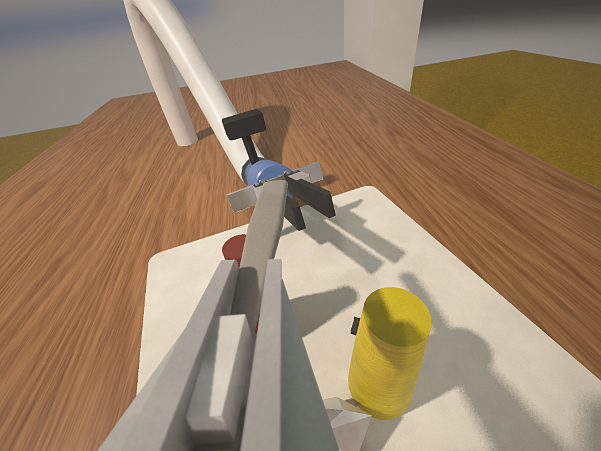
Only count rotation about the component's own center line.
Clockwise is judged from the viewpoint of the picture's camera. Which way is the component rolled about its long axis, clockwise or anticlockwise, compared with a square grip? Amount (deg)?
7° anticlockwise
